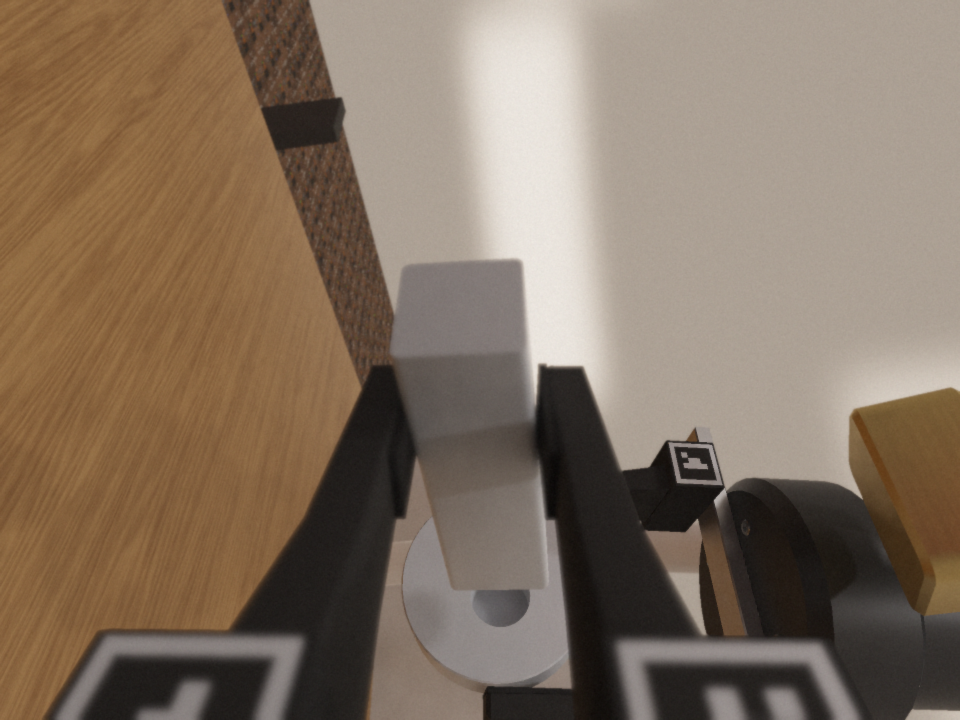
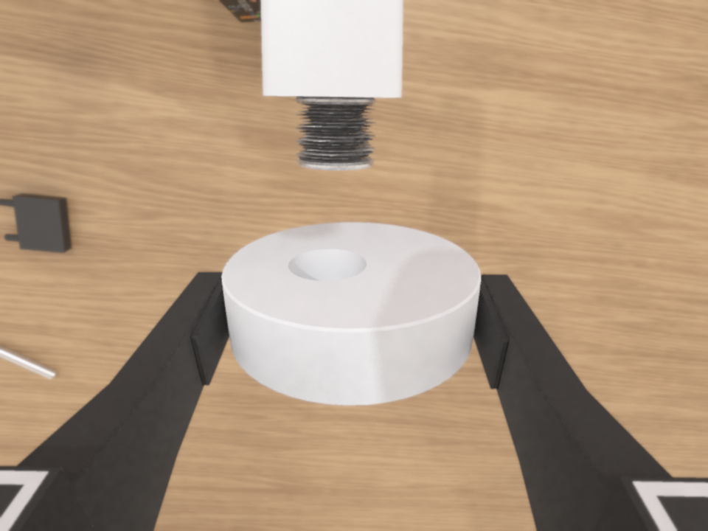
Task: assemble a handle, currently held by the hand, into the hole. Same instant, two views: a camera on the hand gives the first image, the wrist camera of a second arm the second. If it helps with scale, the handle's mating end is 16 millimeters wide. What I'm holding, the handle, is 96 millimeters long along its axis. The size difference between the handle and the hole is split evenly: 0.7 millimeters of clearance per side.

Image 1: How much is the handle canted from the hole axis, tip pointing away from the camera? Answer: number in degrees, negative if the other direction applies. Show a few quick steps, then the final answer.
If it were straight, the handle would be seen about 20° from end-on
It's seen about 21° from end-on
Its rear end leans 21 - 20 = 1° away from the camera, so its tip points toward the camera
=> -1

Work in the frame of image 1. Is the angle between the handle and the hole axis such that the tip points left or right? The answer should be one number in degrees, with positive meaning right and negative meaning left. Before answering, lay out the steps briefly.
Tip at (502, 560)
50 mm back along its center line: (486, 467)
If it were straight, that would be at (502, 470)
The difference has a component of 15.4 px left
At about 5.02 px/mm, that's 15.4 / 5.02 = 3.1 mm
Its rear end leans asin(3.1 / 50) = 4° that way, so its tip points right
=> +4

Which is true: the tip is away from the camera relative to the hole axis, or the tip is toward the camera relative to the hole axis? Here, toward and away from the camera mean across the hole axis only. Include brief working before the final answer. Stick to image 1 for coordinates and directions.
Image 1: tip at (502, 560), hole at (500, 595)
Image 2: tip at (335, 164), hole at (327, 263)
Let g be the gap along the axis, d the offset away from image 1's camera, and s the offset to the right in image 1
s ≈ 0.5 mm
In image 1 it looks 8.5 mm out along the axis: 0.29 g + 0.96 d = 8.5
In image 2 it looks 19.8 mm out along the axis: 0.91 g - 0.04 d - 0.4 s = 19.8
Solving: g = 22.1 mm, d = 2.2 mm
=> Away
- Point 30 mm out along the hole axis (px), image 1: (500, 558)
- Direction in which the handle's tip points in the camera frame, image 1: [0.09, 0.63, 0.77]
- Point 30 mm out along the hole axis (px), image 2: (323, 122)
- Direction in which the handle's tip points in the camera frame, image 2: [-0.01, 0.94, 0.35]
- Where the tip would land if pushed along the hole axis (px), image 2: (337, 264)
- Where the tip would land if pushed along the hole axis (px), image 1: (501, 587)
